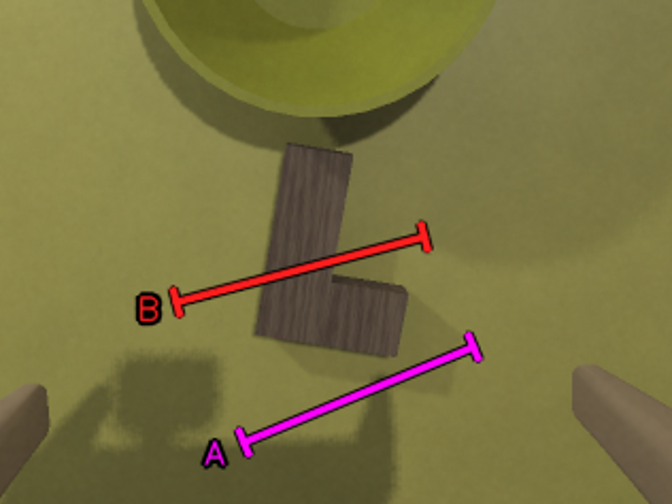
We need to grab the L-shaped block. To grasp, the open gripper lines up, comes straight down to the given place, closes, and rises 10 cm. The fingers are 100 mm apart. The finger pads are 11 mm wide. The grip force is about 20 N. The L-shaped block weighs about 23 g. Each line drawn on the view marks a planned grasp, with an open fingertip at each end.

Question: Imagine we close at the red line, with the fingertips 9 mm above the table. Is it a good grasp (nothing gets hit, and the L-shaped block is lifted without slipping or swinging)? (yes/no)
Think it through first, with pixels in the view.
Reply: Open fingertips: (176, 302) and (424, 236)
Way in: clear.
The fingers overlap it by 6 mm from their tips.
Width at the pads: 31 mm
Once gripped, the pads press on it about 15° from head-on.
Weight: about 23 g
Center of mass: (320, 264), 9 mm horizontally from the middle of where it's gripped
The pads can hold that.
Answer: yes
